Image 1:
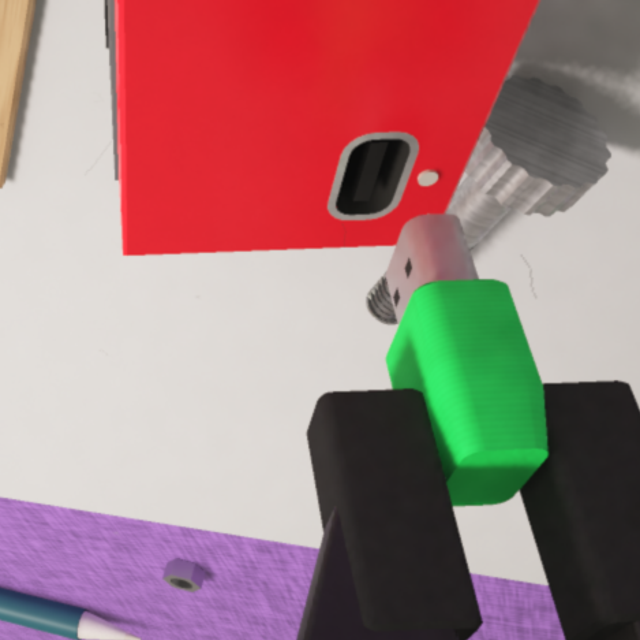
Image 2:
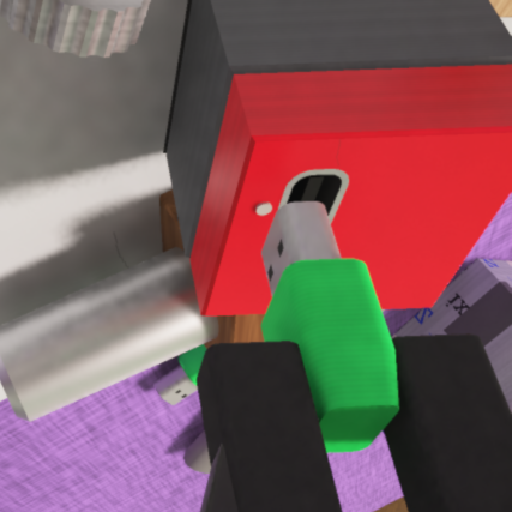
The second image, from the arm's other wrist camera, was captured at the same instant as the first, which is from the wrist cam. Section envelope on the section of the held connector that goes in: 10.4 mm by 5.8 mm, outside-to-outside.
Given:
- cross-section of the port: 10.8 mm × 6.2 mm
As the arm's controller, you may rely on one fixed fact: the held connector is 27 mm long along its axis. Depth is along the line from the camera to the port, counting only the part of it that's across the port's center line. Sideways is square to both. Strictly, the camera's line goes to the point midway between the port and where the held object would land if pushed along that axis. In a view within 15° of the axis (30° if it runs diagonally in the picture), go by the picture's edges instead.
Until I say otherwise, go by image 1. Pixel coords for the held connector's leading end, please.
(421, 248)
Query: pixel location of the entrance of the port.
(371, 178)
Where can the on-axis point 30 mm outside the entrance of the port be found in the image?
(433, 429)
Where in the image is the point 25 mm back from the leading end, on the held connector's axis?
(482, 460)
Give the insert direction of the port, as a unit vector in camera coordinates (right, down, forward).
[-0.04, -0.86, 0.50]
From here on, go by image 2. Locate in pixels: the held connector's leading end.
(291, 230)
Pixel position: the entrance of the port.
(308, 205)
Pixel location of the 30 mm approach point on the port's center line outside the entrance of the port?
(374, 406)
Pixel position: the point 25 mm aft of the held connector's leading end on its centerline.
(343, 413)
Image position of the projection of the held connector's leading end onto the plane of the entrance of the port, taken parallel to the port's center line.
(279, 189)
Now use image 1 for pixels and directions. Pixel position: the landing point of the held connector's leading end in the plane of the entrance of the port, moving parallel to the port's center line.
(407, 198)
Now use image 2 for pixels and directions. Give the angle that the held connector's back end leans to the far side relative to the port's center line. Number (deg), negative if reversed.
1
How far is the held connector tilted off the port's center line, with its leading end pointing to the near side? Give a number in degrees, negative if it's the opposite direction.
1
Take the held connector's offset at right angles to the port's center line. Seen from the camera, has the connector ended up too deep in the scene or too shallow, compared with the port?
Too shallow
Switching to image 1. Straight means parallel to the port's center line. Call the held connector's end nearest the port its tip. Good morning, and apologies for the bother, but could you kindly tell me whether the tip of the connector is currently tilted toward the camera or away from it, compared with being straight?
Away
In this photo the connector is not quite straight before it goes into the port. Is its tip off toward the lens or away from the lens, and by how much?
Away from the lens, 2°
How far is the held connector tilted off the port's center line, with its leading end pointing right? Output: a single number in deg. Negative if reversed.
-1
